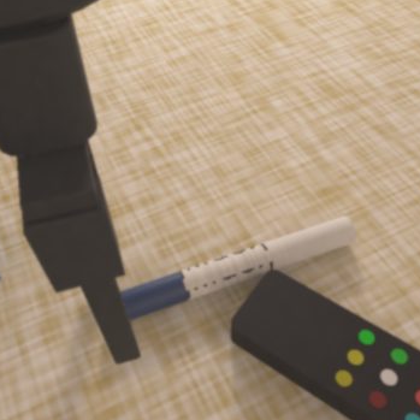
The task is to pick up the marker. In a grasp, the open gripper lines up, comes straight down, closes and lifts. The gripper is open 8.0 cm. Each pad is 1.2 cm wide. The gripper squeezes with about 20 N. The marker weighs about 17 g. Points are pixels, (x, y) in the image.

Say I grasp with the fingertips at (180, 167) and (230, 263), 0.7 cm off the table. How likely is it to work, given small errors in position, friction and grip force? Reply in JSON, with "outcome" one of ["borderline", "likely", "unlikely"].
{"outcome": "unlikely"}
